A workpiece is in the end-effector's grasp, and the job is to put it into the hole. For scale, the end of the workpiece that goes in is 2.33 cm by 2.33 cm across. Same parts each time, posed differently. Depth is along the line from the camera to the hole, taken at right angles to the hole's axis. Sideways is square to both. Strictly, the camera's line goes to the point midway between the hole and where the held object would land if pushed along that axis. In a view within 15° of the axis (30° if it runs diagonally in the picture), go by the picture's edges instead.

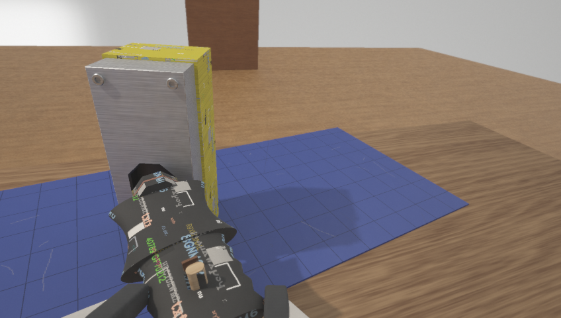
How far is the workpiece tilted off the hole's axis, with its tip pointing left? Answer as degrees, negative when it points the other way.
25
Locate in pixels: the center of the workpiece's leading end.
(156, 190)

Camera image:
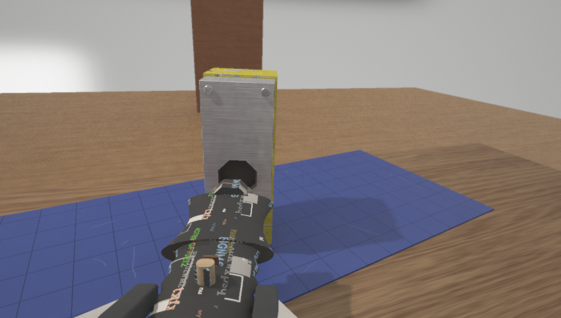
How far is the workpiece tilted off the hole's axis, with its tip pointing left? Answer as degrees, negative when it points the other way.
0
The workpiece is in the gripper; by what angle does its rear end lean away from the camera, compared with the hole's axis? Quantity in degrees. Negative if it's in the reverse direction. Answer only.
0
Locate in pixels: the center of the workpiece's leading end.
(232, 196)

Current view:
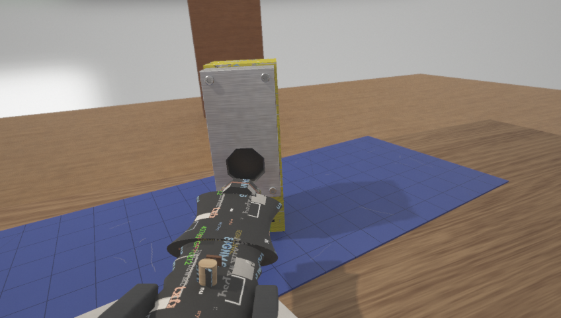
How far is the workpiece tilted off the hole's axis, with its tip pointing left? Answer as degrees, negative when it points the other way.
-3
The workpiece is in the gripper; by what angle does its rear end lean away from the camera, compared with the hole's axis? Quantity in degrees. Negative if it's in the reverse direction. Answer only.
1
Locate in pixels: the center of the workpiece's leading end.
(241, 195)

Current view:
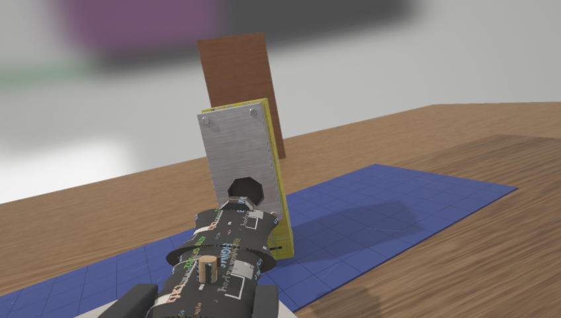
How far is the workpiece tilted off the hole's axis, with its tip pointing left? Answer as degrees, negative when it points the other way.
0
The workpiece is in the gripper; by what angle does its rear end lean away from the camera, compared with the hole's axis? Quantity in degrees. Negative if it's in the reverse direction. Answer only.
0
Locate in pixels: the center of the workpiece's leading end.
(239, 214)

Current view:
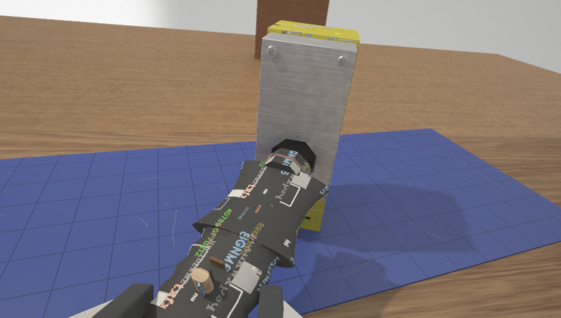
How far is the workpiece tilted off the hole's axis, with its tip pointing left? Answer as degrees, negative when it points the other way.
-12
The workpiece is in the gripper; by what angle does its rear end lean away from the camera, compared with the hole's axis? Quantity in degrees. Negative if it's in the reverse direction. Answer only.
15
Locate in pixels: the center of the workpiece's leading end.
(290, 166)
